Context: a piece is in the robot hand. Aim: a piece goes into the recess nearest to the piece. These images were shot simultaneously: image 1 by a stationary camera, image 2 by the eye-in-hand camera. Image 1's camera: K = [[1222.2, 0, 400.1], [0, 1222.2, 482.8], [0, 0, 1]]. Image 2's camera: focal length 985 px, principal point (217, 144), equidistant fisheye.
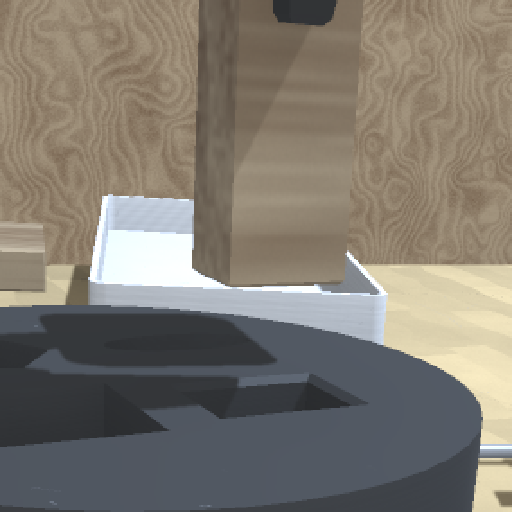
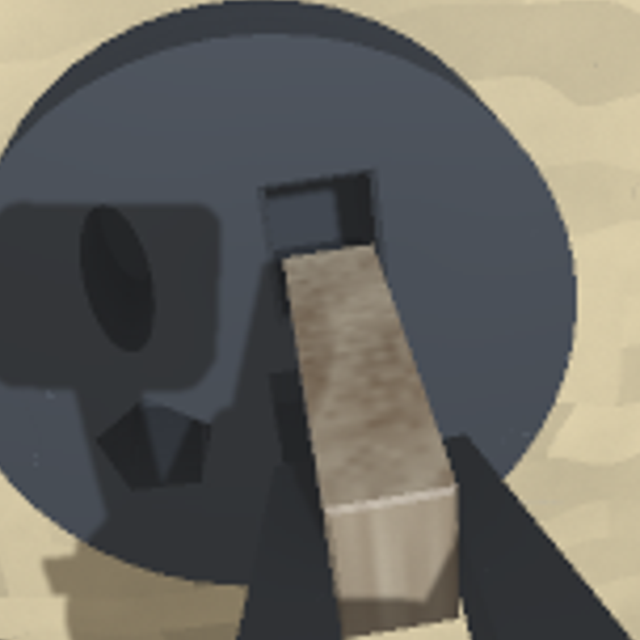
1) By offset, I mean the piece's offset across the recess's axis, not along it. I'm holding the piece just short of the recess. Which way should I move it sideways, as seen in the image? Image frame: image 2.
Right.
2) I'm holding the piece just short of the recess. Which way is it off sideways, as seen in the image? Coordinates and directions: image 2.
Left.
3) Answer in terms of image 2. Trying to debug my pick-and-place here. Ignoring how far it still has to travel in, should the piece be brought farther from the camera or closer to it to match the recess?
Closer
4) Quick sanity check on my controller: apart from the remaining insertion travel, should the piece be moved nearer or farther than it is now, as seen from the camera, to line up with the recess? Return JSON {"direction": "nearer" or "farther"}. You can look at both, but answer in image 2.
{"direction": "nearer"}
